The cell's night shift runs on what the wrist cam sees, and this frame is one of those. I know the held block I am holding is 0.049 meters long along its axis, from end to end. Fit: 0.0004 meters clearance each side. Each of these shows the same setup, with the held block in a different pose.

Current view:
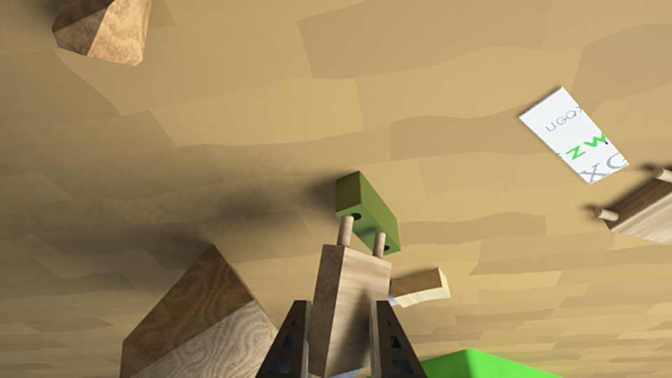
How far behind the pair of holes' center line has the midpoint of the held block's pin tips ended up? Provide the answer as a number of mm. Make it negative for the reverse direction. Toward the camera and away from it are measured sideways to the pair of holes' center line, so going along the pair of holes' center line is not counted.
-15.1
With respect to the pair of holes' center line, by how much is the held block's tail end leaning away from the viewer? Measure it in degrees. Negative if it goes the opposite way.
25
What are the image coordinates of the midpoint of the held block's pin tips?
[365, 224]
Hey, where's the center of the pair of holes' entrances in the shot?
[370, 233]
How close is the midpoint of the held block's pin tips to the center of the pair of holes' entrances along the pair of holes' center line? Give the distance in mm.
6.2 mm

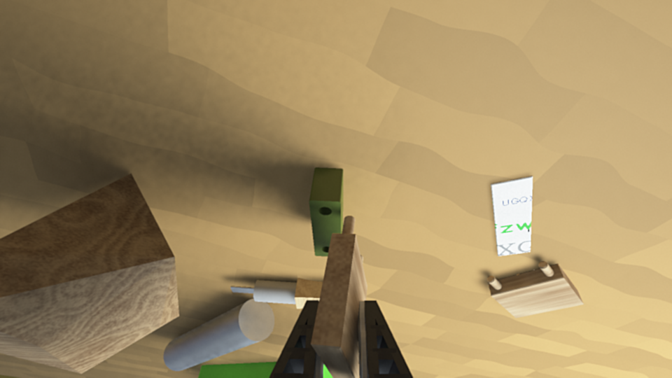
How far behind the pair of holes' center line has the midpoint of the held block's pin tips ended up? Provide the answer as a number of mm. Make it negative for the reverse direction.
0.8
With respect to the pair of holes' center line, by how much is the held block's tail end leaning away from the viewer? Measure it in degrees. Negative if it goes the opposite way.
0
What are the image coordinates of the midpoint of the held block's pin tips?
[354, 238]
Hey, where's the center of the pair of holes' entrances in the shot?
[326, 231]
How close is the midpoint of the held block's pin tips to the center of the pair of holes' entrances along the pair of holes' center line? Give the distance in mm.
1.6 mm

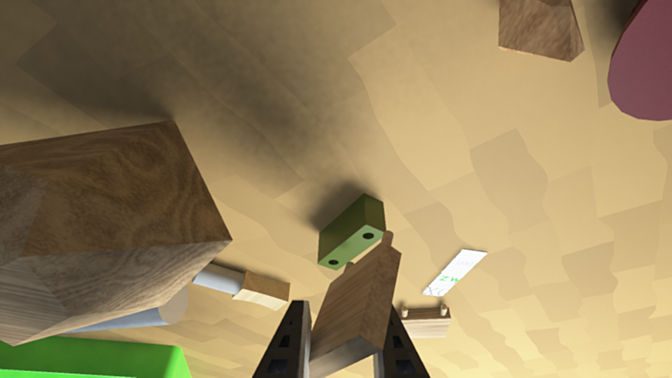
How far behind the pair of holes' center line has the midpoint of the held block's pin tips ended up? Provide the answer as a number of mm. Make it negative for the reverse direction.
-10.0
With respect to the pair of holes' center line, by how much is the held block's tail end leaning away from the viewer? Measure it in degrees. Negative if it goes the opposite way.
-12
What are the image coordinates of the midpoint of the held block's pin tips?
[368, 249]
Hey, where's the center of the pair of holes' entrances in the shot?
[349, 249]
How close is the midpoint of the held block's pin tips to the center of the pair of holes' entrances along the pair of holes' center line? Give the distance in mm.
6.4 mm
